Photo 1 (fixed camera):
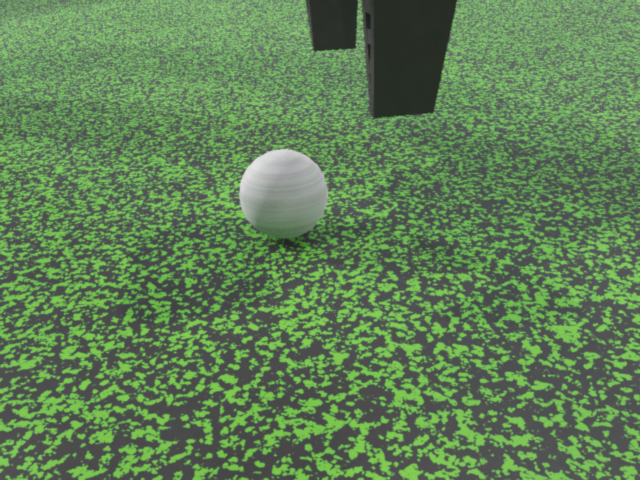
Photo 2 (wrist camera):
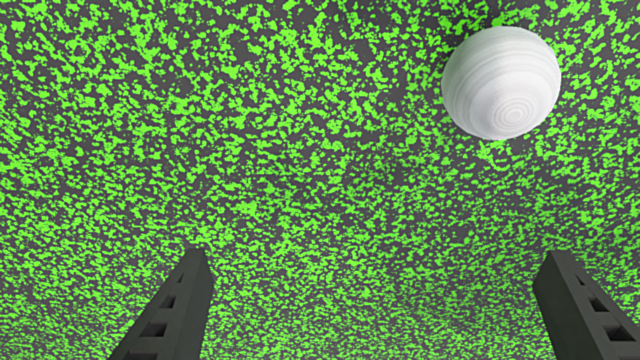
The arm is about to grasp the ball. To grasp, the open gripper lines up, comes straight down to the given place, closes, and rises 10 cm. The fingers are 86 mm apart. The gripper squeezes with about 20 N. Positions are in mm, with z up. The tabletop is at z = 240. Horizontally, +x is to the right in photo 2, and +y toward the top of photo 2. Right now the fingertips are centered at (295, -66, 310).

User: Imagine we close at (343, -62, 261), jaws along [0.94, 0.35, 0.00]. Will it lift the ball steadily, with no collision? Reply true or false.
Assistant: false
